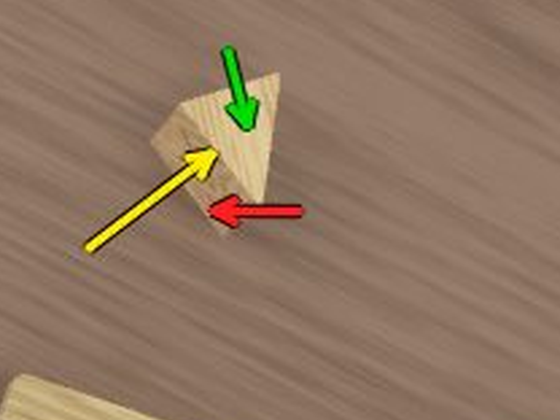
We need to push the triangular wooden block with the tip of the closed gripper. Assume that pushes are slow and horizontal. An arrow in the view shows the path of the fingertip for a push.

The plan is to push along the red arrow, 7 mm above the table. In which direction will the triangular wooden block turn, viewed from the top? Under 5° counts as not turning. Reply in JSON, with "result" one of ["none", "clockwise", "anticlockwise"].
{"result": "clockwise"}
